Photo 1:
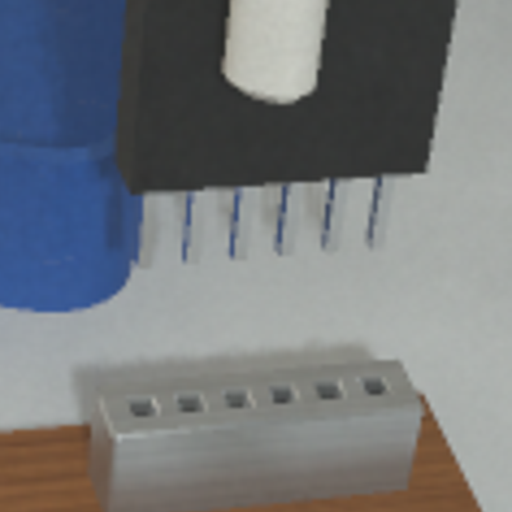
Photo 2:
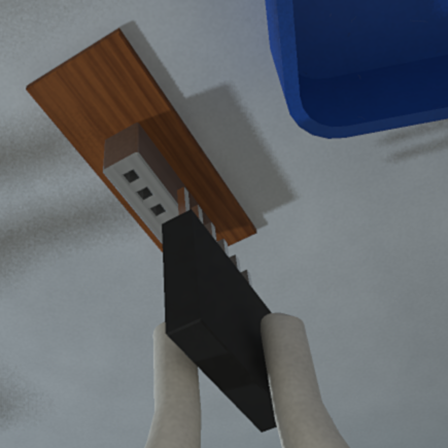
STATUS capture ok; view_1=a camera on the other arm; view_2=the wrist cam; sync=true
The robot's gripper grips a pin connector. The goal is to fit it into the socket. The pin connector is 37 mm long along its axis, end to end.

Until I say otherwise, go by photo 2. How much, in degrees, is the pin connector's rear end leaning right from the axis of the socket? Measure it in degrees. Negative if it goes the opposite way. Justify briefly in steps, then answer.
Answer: Leading end at x=215, y=234
30 mm back along its center line: x=230, y=349
If it were straight, that would be at x=230, y=349
The difference has a component of 0.0 px left
At about 5.98 px/mm, that's 0.0 / 5.98 = 0.0 mm
Its rear end leans asin(0.0 / 30) = 0° that way
=> 0
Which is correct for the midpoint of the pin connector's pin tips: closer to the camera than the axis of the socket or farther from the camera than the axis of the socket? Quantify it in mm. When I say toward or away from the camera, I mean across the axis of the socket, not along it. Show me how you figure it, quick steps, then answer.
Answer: Photo 2: leading end at x=215, y=234, socket at x=164, y=218
Photo 1: leading end at x=260, y=254, socket at x=261, y=395
Let g be the gap along the axis, d the offset away from photo 2's camera, and s the offset to the right in photo 2
s ≈ 10.3 mm
In photo 2 it looks 3.5 mm out along the axis: 0.63 g + 0.78 d - 0.04 s = 3.5
In photo 1 it looks 14.4 mm out along the axis: 0.78 g - 0.06 d + 0.62 s = 14.4
Solving: g = 10.0 mm, d = -3.1 mm
=> Closer, 3.1 mm
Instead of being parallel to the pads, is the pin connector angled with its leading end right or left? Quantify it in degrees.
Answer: 0 deg
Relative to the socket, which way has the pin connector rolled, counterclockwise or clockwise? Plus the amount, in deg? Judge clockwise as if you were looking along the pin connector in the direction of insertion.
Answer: Counterclockwise, 1 deg
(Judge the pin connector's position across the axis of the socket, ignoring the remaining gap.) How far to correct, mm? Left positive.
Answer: 10.3 mm
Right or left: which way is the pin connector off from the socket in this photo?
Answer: It's off to the right.
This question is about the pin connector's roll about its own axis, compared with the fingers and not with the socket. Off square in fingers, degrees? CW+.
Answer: -30°
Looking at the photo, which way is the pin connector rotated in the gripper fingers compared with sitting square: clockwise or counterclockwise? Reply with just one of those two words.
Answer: counterclockwise
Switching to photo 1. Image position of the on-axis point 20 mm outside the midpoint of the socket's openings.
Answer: x=282, y=236
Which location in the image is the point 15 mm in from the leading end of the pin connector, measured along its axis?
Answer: x=276, y=130
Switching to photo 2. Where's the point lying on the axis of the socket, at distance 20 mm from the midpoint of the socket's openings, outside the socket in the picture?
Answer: x=167, y=284
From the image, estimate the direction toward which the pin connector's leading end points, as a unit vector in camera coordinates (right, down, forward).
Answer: [-0.04, -0.69, 0.72]
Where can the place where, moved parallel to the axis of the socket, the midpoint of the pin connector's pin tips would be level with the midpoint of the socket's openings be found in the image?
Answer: x=212, y=203
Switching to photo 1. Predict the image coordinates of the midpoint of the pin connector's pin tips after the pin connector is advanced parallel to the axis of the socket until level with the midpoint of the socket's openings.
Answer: x=250, y=331
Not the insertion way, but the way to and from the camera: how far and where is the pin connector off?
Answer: 10.6 mm too far from the camera
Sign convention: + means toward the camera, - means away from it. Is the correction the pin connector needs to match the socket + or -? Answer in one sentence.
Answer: The correction is +.
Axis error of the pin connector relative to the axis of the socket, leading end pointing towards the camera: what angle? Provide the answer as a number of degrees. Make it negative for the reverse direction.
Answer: 0
